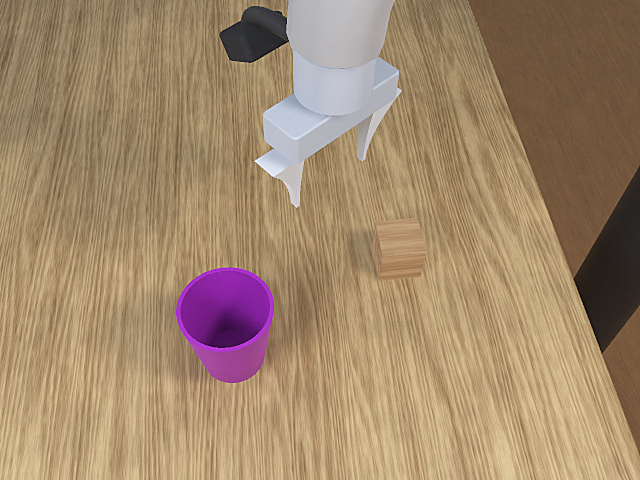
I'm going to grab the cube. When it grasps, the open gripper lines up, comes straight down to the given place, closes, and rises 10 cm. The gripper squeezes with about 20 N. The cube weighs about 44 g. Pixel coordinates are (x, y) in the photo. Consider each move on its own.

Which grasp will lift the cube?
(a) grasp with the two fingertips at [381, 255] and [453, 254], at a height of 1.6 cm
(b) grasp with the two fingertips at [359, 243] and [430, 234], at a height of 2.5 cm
(b)

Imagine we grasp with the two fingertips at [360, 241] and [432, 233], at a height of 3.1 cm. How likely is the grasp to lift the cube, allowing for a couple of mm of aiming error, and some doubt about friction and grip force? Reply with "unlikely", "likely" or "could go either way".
likely

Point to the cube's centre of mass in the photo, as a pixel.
[398, 249]

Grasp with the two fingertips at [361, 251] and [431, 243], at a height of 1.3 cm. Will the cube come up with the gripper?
Yes

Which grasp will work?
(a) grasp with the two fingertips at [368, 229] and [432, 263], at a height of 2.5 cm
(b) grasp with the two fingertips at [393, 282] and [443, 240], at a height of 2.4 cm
(a)

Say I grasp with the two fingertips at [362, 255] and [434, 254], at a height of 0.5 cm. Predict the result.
It's held firmly, and lifts cleanly.

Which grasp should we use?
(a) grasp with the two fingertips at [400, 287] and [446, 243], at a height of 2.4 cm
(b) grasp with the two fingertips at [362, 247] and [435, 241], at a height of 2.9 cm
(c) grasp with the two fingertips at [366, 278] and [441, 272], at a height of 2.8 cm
(b)
